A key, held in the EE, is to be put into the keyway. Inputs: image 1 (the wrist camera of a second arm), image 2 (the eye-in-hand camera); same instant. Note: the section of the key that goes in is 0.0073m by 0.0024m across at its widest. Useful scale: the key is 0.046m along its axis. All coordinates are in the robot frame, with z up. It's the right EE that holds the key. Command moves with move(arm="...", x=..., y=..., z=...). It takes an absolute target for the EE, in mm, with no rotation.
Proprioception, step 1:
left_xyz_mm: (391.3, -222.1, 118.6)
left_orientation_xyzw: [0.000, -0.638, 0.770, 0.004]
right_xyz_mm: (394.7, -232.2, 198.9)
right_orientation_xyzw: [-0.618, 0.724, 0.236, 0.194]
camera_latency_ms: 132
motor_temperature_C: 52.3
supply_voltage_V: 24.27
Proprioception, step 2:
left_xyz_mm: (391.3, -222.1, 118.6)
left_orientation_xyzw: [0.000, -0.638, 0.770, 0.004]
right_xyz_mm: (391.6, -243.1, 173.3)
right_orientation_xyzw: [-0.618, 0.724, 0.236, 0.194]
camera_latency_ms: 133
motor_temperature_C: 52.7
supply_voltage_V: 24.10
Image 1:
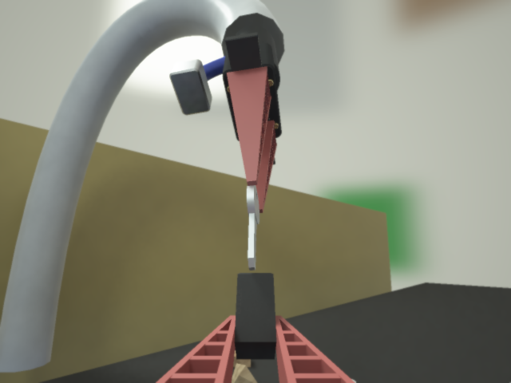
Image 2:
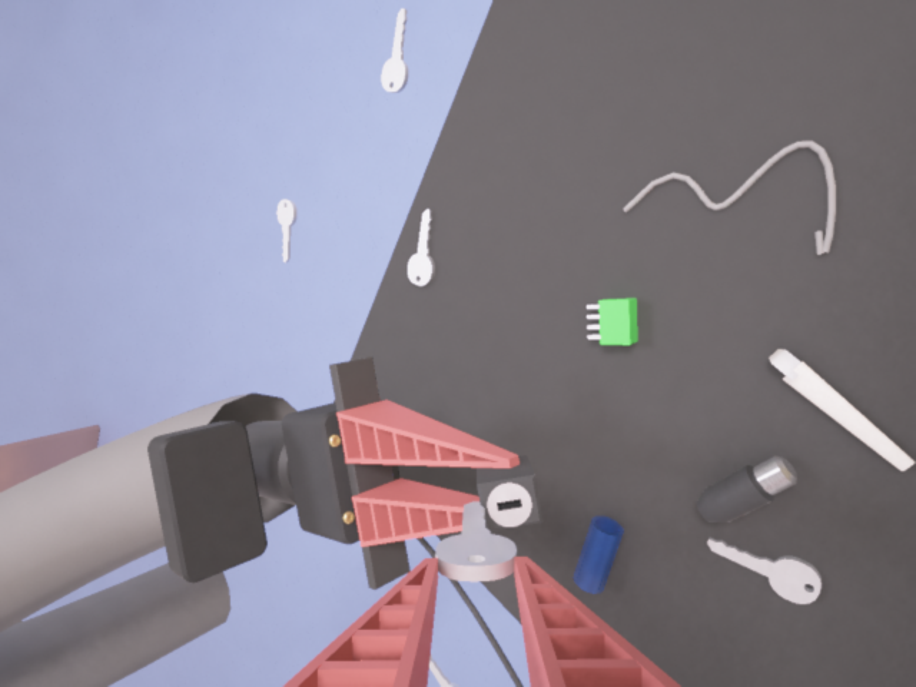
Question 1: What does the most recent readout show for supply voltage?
24.10 V
